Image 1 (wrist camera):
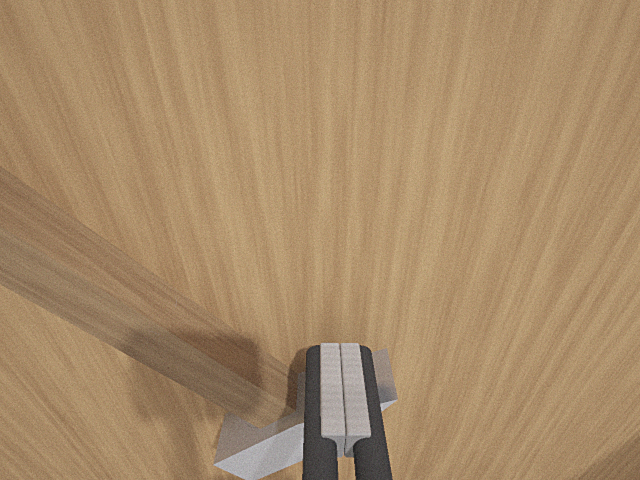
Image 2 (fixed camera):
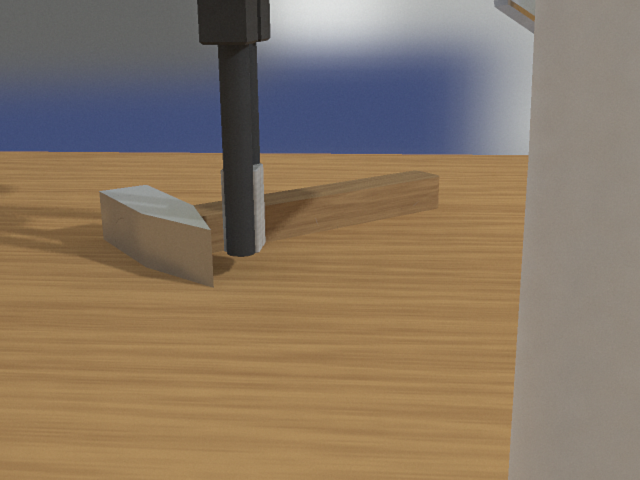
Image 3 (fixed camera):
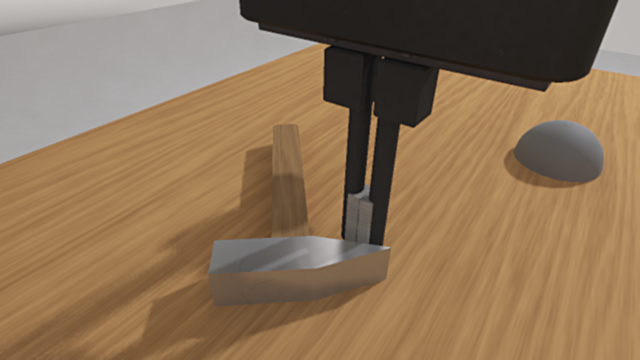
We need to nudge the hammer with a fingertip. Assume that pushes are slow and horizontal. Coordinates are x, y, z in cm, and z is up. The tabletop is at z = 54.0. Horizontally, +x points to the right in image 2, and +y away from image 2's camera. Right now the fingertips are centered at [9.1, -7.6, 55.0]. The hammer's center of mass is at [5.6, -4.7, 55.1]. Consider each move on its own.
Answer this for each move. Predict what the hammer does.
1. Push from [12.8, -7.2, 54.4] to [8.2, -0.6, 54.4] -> It slides, and turns counterclockwise by about 35° (seen from above).
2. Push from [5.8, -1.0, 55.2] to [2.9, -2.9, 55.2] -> It slides, and turns counterclockwise by about 30° (seen from above).
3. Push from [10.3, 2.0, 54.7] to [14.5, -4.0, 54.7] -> It slides, and turns clockwise by about 40° (seen from above).
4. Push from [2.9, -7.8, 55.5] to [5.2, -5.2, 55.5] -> It slides along with almost no turn.
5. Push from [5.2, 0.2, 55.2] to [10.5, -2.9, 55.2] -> It slides, and turns clockwise by about 30° (seen from above).
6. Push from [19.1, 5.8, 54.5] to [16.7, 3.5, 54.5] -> It slides along with almost no turn.
